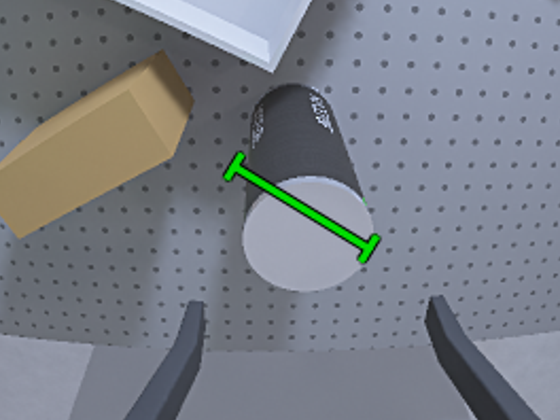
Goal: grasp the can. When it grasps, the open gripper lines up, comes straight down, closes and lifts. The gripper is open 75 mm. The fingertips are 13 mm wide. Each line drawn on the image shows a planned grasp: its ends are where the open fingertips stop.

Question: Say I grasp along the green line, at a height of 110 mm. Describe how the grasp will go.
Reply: It's held firmly, and lifts cleanly.
